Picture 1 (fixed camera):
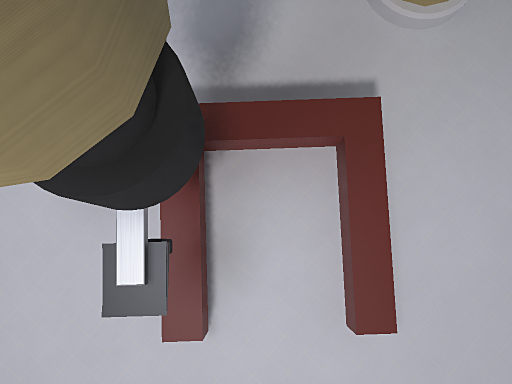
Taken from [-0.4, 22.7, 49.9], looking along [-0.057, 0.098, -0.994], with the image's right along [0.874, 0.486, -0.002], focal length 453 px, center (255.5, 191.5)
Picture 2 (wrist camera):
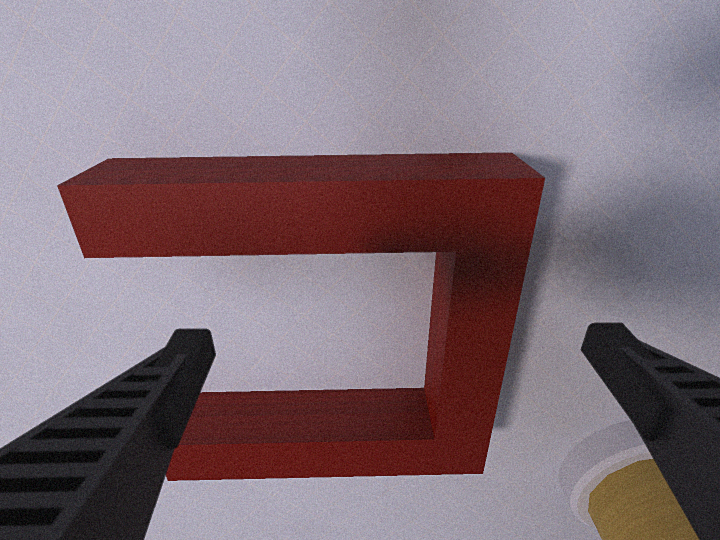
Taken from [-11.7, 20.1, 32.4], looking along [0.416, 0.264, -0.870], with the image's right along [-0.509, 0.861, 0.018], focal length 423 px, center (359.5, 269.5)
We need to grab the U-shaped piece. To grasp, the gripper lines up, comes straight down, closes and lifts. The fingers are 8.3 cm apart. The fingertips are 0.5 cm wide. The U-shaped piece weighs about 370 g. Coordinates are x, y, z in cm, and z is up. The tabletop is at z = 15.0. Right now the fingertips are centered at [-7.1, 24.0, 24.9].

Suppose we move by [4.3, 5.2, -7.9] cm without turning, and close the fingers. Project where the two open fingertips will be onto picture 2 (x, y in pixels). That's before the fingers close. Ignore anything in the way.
[335, 340] and [515, 337]

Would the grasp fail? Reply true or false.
false
